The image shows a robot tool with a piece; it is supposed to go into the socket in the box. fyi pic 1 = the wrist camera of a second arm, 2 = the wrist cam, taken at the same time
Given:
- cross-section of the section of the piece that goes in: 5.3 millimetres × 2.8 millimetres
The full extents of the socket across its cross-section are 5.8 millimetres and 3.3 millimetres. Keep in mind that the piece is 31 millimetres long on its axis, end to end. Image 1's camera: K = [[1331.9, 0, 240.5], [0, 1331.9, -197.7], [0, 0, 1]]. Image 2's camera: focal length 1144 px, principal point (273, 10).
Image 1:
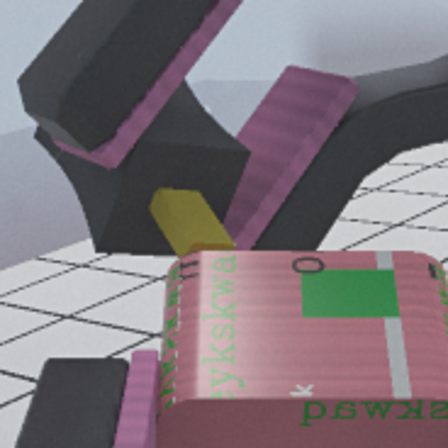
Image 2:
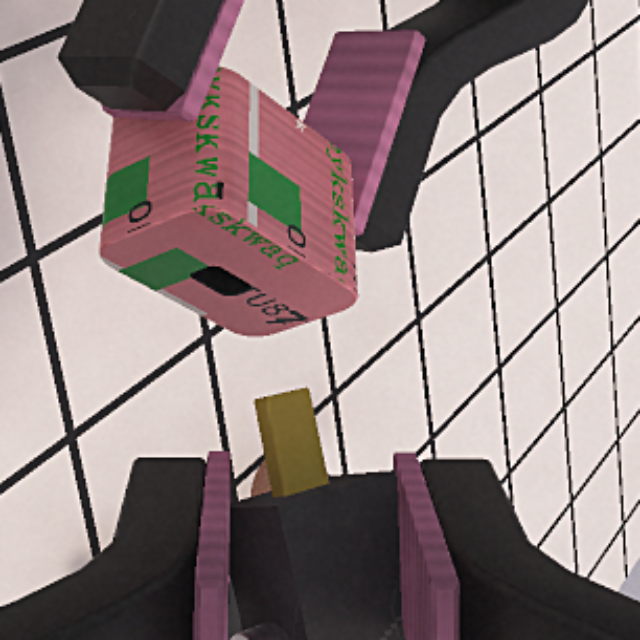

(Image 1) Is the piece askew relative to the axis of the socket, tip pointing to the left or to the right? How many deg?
right, 25 deg
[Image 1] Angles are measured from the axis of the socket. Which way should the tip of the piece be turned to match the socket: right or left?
Left
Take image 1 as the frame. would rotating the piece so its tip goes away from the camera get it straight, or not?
yes
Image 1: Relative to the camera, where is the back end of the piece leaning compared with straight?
Away from the camera
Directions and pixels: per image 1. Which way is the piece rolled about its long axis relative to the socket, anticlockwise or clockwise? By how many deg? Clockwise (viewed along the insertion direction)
anticlockwise, 23 deg
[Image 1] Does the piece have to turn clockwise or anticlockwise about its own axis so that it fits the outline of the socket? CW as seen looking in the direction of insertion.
clockwise
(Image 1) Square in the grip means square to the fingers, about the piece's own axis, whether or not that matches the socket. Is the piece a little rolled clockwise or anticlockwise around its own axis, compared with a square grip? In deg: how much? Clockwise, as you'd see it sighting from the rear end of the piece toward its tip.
clockwise, 30 deg
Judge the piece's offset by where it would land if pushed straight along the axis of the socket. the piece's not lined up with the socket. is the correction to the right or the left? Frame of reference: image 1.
to the right
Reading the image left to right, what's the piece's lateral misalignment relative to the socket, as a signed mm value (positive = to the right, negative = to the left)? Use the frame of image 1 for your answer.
-9.3 mm
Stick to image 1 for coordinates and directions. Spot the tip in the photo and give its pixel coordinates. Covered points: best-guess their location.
(209, 255)
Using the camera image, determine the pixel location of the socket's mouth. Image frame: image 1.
(309, 323)
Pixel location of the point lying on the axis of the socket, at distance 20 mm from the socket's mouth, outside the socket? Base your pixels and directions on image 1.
(300, 175)
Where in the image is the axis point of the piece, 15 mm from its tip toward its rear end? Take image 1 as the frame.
(153, 168)
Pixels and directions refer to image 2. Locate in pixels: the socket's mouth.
(221, 281)
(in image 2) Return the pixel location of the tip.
(281, 393)
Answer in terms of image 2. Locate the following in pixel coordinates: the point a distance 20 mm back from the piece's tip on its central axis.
(326, 614)
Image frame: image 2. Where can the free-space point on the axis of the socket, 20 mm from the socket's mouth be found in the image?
(215, 492)
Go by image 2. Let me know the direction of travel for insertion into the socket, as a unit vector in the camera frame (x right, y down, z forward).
[0.00, -0.77, 0.64]
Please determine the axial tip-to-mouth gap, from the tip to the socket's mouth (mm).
8.3 mm
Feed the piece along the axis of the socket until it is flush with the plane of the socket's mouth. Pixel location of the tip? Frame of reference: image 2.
(280, 313)
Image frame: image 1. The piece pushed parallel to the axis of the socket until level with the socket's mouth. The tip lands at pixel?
(207, 321)
